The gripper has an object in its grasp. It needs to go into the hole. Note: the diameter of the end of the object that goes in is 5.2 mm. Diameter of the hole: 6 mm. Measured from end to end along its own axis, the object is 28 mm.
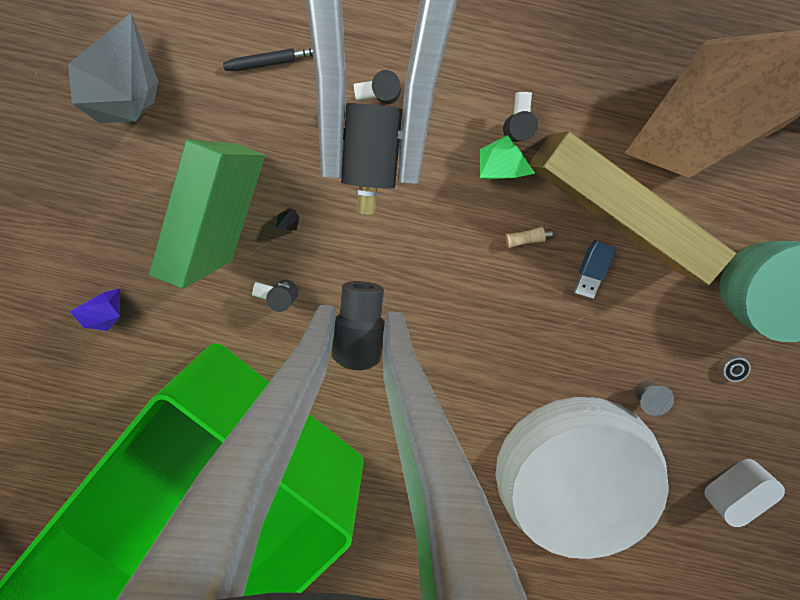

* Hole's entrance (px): (363, 286)
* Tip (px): (365, 213)
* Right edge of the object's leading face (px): (375, 213)
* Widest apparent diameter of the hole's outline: 20 px
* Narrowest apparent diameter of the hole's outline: 5 px
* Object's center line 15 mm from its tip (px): (370, 157)
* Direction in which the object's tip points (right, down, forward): [-0.10, 0.95, 0.30]
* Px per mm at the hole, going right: 3.5
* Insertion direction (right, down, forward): [-0.11, 0.95, 0.29]
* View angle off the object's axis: 82.5°
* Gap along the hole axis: 21 mm
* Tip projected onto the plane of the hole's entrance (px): (359, 286)
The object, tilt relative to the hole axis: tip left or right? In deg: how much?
Right, 0.6°
